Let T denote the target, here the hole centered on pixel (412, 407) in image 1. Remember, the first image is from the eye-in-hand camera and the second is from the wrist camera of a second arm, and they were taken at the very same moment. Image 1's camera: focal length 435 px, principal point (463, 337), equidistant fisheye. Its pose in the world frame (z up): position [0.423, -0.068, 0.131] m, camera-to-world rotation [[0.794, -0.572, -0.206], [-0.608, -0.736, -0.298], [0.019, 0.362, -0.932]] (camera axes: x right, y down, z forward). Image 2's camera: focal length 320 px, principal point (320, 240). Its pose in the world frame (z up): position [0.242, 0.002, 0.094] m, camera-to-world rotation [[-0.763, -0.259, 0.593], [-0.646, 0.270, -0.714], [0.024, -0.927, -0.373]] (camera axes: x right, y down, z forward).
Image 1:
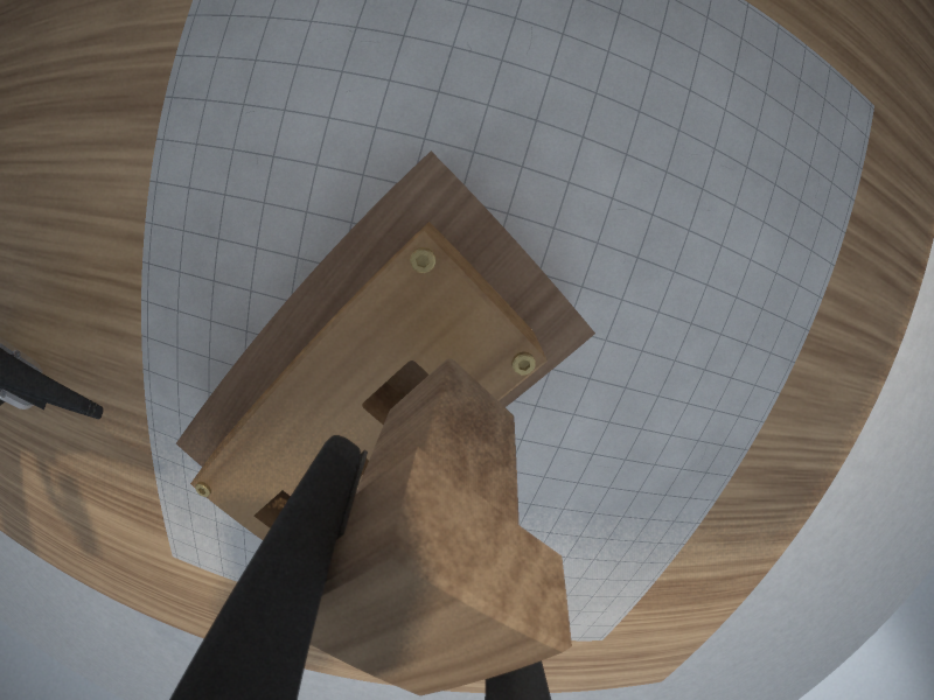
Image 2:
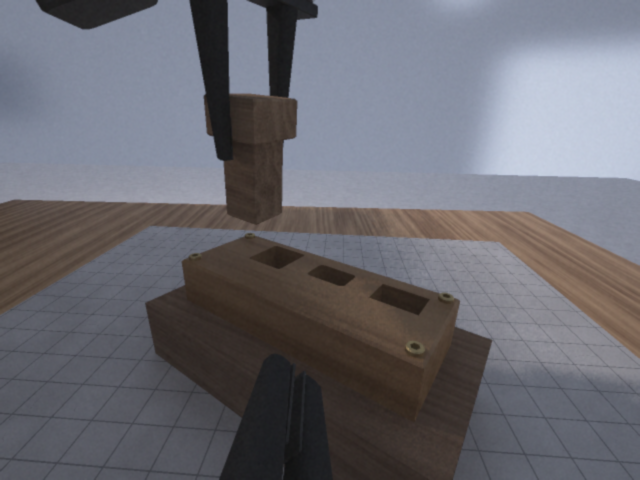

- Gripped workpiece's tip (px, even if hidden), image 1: (451, 413)
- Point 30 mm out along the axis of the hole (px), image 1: (403, 466)
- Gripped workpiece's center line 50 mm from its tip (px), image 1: (422, 573)
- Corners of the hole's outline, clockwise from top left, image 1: (360, 405), (411, 358), (466, 408), (413, 450)
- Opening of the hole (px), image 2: (277, 256)
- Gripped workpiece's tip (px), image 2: (255, 214)
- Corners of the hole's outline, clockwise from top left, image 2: (248, 258), (275, 245), (305, 255), (279, 269)
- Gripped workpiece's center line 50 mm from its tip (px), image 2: (252, 125)
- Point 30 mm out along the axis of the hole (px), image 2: (276, 207)
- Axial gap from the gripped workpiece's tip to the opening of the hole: 22.4 mm
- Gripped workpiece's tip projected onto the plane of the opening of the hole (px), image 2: (256, 249)
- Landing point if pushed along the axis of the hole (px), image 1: (451, 374)

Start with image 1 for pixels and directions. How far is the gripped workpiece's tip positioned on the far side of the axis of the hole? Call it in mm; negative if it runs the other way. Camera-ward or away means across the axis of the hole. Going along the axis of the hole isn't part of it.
-12.8

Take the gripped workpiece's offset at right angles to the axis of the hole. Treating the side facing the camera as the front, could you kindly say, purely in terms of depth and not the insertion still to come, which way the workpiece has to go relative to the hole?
Toward the back

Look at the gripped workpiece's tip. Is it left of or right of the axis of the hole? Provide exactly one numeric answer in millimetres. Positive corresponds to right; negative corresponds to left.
10.9

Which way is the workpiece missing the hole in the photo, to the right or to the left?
It's missing it to the right.

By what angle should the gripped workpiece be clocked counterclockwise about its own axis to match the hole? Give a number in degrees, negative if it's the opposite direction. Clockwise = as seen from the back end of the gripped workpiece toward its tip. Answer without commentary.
-2.1

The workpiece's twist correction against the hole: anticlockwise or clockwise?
The twist correction is clockwise.

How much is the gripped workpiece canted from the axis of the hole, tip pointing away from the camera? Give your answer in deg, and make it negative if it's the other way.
-1.9

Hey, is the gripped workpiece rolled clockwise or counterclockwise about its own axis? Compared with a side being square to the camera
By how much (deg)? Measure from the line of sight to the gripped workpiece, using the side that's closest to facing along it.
Clockwise, 35.6°

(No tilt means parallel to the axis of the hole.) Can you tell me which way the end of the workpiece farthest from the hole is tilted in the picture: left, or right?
Left

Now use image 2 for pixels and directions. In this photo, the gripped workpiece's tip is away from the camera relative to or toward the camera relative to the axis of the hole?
Away

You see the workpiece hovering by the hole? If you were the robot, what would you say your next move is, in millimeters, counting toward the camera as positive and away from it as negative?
+11.8 mm
